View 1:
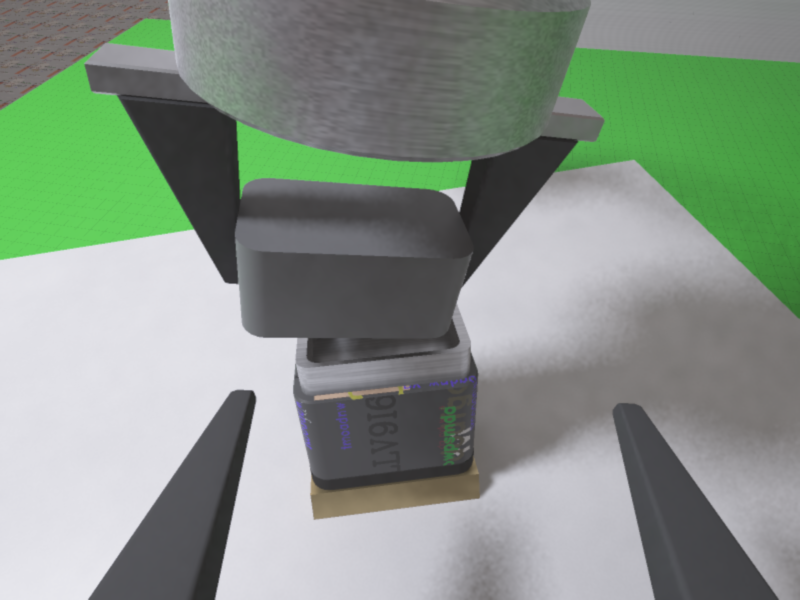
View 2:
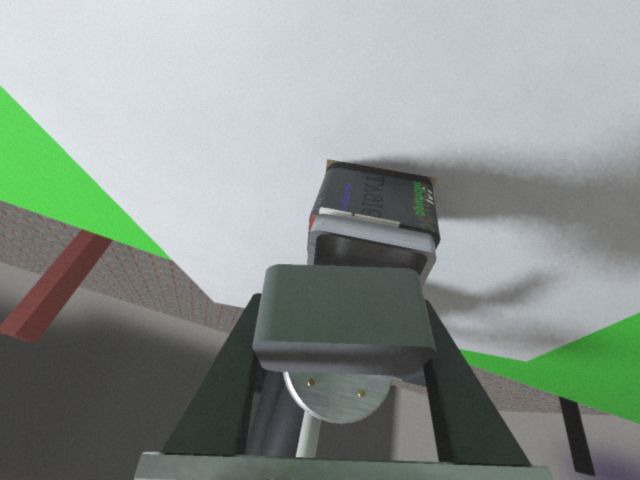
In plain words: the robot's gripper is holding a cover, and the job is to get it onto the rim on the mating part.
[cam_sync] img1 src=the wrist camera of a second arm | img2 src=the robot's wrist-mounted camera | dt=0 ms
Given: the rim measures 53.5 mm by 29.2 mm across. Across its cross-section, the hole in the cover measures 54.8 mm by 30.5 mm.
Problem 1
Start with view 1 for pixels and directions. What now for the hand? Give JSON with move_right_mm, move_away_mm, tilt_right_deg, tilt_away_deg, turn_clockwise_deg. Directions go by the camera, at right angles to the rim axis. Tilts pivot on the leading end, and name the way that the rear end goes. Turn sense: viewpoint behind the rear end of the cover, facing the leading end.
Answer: {"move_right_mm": 9.5, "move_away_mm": 1.8, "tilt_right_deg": -11, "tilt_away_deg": 8, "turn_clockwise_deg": 3}
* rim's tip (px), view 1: [381, 329]
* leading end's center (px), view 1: [347, 297]
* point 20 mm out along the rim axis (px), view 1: [377, 276]
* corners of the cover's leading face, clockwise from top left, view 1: [249, 259], [430, 265], [453, 339], [239, 338]
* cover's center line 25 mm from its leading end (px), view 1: [355, 226]
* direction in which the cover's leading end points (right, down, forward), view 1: [-0.16, 0.75, 0.65]
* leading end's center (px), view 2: [339, 288]
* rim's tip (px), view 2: [366, 264]
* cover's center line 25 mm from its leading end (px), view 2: [341, 350]
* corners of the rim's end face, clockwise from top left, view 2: [309, 228], [440, 253], [416, 296], [306, 273]
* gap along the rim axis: 0.0149 m
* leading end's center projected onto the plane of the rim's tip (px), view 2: [344, 262]
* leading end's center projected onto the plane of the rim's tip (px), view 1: [352, 336]

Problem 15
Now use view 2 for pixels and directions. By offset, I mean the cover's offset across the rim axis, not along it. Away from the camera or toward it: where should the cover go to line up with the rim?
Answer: Toward it

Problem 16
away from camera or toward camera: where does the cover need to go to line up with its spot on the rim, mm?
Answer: toward camera, 1.2 mm
